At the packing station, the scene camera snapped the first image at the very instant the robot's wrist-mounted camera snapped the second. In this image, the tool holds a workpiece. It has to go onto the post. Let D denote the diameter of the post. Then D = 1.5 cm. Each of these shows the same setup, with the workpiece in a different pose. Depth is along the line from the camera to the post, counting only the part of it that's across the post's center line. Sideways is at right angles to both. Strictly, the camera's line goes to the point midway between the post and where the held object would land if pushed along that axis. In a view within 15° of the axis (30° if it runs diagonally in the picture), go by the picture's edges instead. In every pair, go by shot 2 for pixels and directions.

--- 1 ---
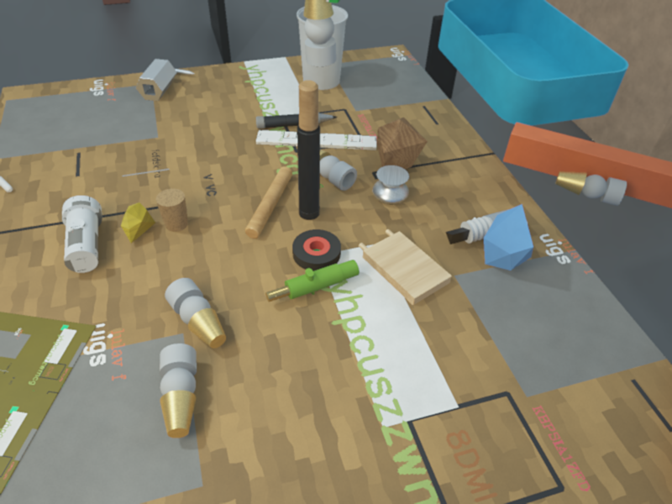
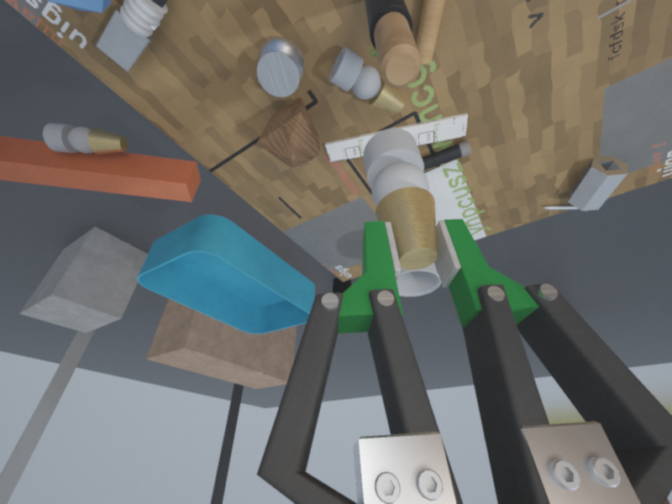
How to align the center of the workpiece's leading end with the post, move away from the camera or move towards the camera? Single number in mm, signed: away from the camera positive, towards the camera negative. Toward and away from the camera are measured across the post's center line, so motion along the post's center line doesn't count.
-31.1

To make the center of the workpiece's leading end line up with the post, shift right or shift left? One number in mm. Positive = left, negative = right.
-10.6

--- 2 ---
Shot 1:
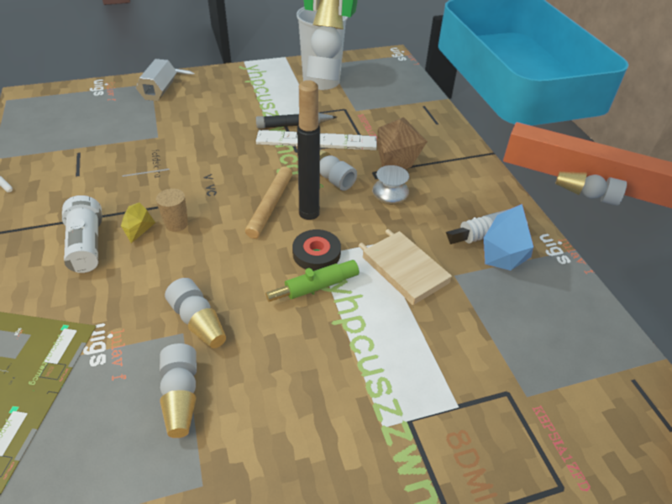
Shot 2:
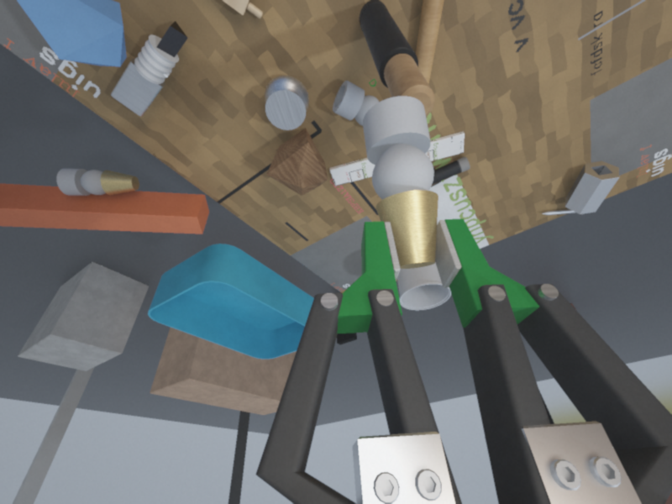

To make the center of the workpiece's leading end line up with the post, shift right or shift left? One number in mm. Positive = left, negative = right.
-9.7

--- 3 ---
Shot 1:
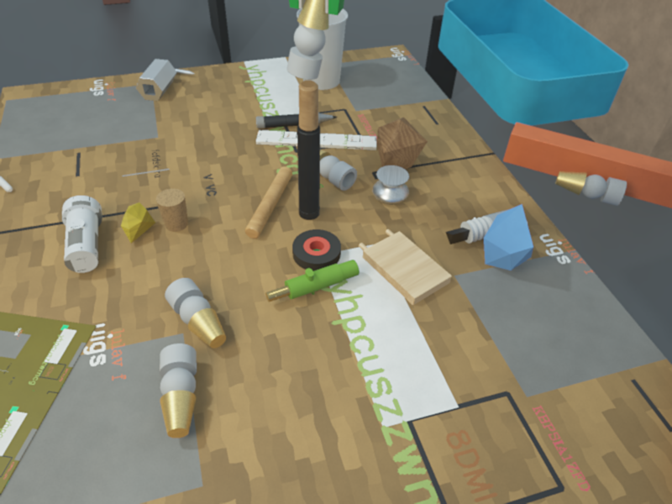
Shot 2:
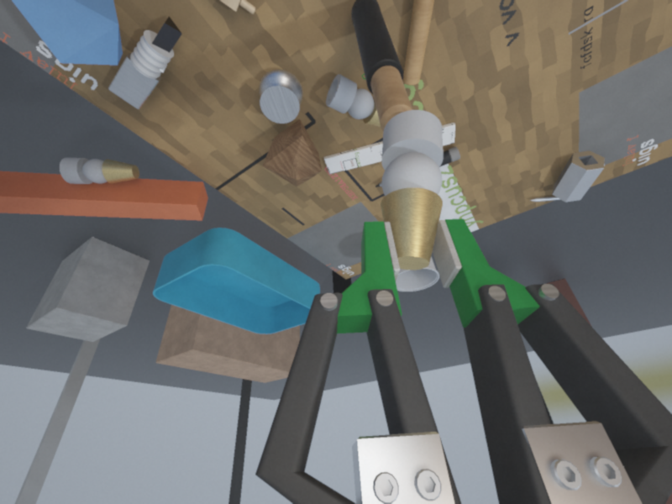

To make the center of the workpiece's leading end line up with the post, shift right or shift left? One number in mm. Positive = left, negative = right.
4.2

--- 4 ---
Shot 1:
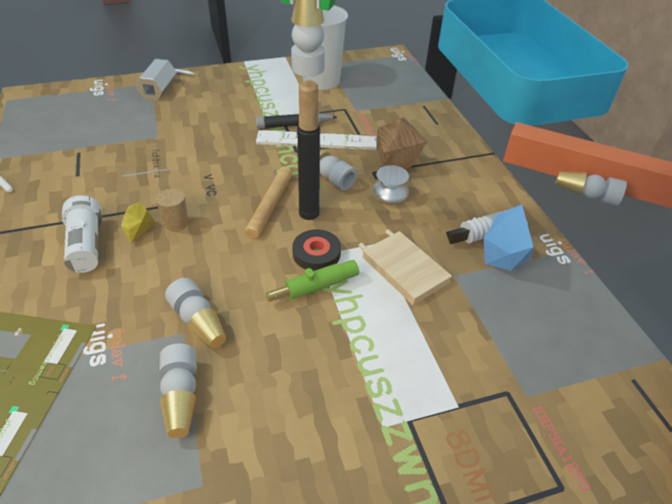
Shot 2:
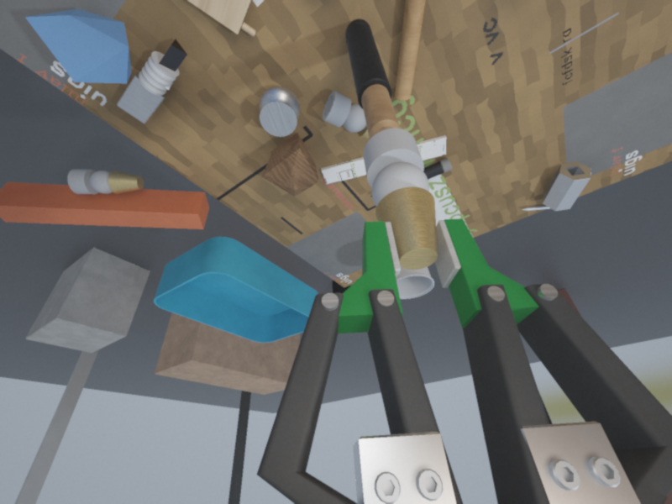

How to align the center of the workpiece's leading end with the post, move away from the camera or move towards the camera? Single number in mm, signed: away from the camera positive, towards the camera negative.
0.0

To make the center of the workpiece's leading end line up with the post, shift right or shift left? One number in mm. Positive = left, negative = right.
0.0
